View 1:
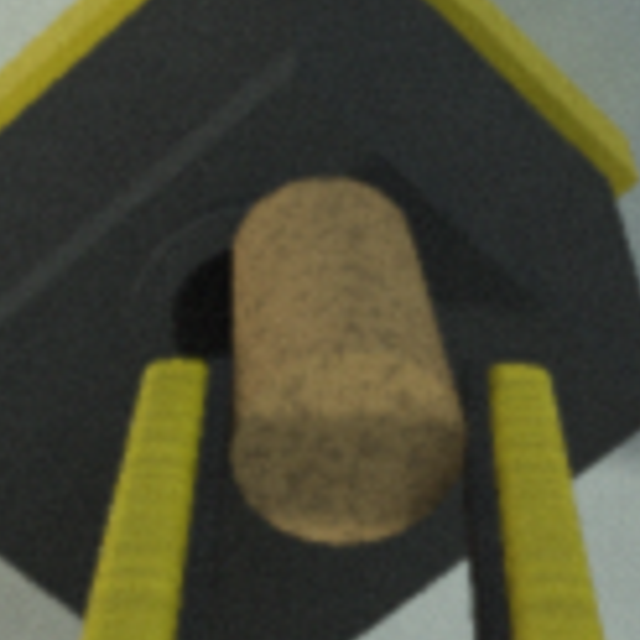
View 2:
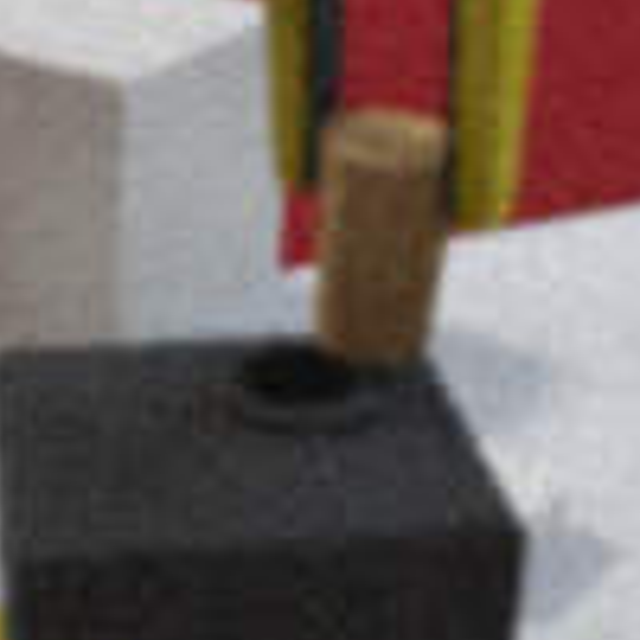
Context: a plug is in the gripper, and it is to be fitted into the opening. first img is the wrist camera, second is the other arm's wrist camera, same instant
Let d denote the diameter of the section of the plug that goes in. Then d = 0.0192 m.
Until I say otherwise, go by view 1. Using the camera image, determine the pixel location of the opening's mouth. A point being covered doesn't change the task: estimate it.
[264, 323]
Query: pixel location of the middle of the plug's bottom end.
[323, 256]
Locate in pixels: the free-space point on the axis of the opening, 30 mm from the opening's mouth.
[261, 507]
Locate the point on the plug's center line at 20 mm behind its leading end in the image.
[339, 372]
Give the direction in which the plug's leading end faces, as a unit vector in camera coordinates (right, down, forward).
[-0.09, -0.44, 0.89]
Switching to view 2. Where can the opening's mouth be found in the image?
[298, 375]
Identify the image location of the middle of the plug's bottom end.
[372, 333]
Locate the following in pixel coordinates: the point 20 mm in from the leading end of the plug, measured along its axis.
[386, 212]
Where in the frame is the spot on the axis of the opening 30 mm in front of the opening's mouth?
[306, 188]
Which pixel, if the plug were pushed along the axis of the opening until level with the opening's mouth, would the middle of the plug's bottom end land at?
[370, 359]
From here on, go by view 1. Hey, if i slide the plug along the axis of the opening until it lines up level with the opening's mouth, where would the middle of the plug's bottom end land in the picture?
[322, 233]
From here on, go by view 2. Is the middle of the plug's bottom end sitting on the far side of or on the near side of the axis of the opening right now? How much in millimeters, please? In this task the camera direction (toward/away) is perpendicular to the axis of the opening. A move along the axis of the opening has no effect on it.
Far side, 6.5 mm
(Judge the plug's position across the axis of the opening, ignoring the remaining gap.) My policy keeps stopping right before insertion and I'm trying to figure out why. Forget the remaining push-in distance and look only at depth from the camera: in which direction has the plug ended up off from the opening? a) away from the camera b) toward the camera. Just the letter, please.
a
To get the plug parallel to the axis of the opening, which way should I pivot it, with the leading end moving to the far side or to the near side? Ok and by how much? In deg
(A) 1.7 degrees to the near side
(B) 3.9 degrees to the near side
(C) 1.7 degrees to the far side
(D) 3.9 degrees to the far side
A
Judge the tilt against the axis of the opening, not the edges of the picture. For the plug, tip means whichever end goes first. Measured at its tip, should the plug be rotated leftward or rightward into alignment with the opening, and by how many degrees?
Rightward, 2.7°
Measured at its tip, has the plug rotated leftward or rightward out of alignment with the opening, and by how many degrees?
Leftward, 2.7°
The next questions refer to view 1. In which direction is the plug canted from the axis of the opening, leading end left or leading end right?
Left
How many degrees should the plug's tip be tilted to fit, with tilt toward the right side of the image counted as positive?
3.2°
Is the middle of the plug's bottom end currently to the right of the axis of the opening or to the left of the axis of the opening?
Right
